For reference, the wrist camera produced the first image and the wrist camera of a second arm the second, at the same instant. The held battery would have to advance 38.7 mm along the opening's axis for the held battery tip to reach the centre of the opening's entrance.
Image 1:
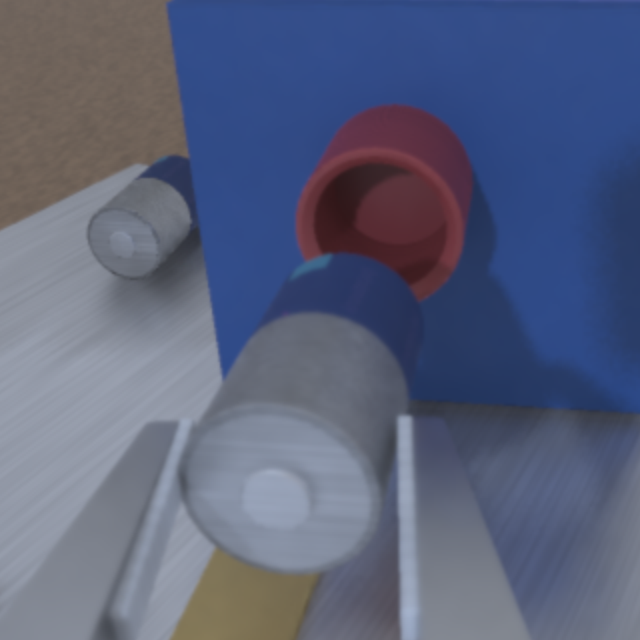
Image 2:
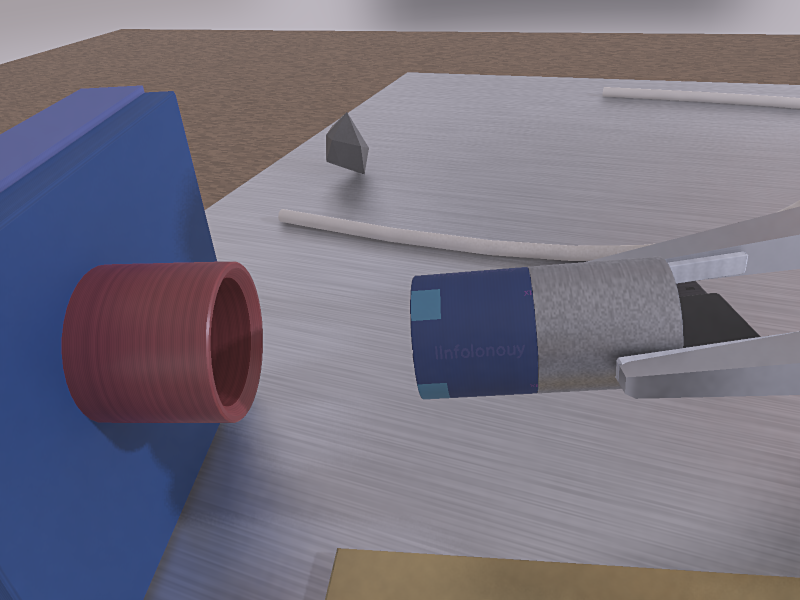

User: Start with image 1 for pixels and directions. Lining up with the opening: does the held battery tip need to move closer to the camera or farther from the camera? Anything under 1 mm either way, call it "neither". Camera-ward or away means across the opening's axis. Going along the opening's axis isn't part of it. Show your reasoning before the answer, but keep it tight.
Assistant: Image 1: tip at (348, 325), opening at (378, 233)
Image 2: tip at (417, 337), opening at (239, 341)
Let g be the gap along the axis, d the offset away from image 1's camera, and s the offset to the right in image 1
s ≈ 0.5 mm
In image 1 it looks 16.1 mm out along the axis: 0.42 g + 0.91 d = 16.1
In image 2 it looks 36.6 mm out along the axis: 0.94 g + 0.09 d + 0.32 s = 36.6
Solving: g = 38.8 mm, d = -0.2 mm
Final answer: neither
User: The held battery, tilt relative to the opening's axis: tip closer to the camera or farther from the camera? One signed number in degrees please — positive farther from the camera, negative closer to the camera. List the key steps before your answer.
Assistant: Tip at (348, 325)
50 mm back along its center line: (278, 496)
If it were straight, that would be at (280, 517)
The difference has a component of 18.6 px closer to the camera
At about 5.89 px/mm, that's 18.6 / 5.89 = 3.2 mm
Its rear end leans asin(3.2 / 50) = 4° that way, so its tip points farther from the camera
Final answer: 4
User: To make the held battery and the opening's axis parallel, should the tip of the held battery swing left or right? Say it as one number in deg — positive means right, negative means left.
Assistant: -1
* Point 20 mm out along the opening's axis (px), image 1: (362, 276)
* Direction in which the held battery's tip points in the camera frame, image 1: [0.13, -0.53, 0.84]
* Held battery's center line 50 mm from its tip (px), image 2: (665, 320)
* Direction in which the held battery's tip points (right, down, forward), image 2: [-0.99, 0.07, 0.14]
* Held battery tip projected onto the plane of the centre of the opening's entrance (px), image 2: (239, 339)
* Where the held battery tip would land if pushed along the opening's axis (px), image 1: (381, 233)
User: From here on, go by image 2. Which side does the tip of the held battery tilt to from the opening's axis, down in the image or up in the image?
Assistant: Down
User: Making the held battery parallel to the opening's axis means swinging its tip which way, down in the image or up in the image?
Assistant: Up
